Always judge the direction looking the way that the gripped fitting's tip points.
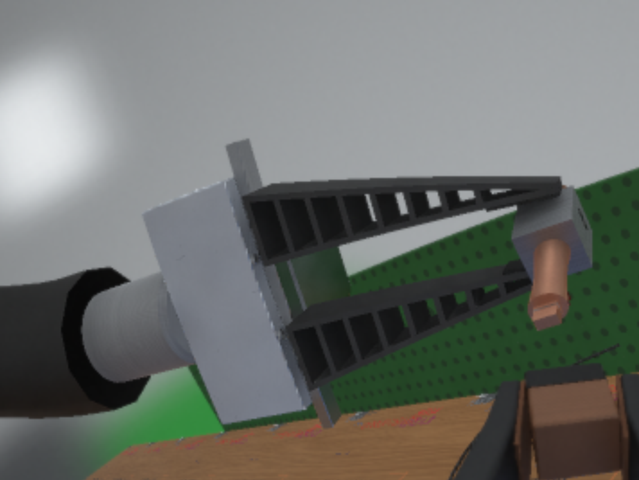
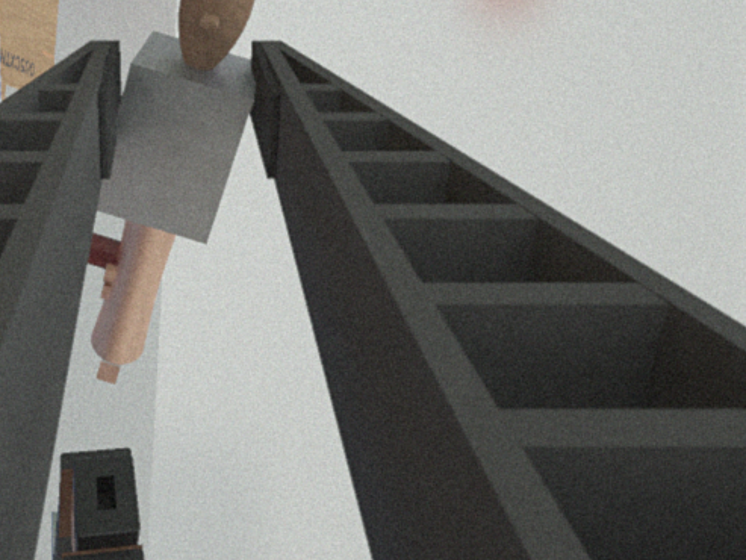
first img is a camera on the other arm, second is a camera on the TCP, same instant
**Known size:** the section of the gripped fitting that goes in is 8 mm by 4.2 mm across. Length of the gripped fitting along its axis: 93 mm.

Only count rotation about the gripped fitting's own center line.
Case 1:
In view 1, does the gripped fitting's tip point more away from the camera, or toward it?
toward
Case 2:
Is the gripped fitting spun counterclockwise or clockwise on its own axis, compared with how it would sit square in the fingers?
clockwise
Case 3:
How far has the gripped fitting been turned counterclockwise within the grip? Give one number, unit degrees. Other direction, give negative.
-8
